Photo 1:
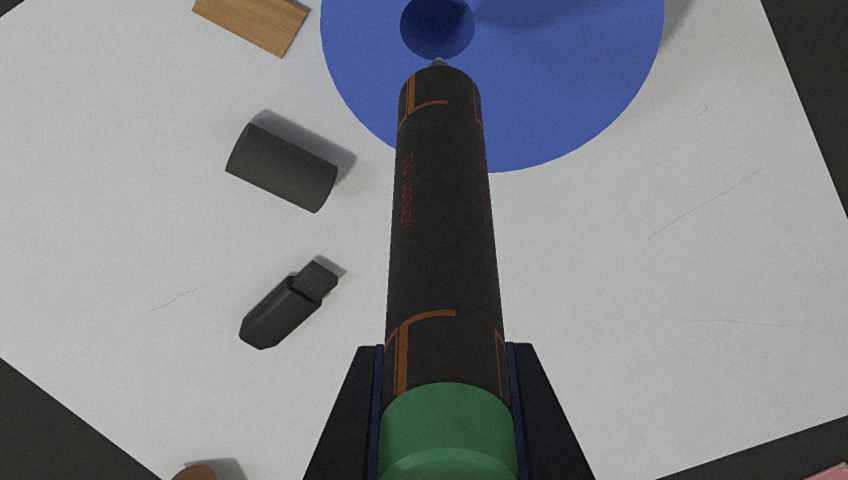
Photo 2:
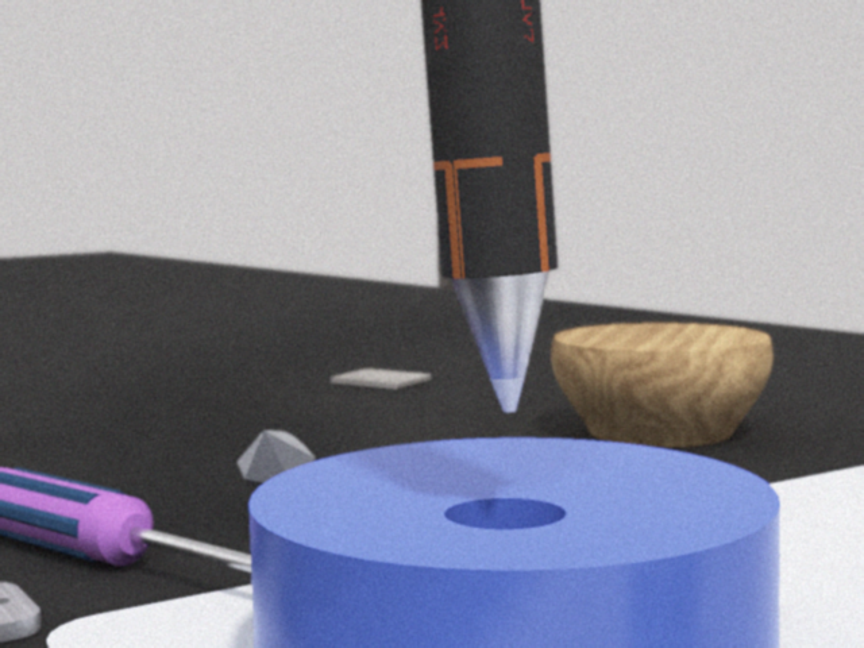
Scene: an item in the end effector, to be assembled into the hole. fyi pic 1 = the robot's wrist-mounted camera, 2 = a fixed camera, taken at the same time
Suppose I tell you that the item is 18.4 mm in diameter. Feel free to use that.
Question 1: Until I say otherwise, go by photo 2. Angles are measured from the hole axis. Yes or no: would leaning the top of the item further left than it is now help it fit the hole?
no

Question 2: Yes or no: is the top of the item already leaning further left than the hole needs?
yes

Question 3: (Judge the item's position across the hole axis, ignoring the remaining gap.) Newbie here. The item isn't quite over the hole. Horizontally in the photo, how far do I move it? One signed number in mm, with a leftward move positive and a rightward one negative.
+0.9 mm

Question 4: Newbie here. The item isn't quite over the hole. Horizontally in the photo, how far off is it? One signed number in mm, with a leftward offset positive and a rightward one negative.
-0.9 mm
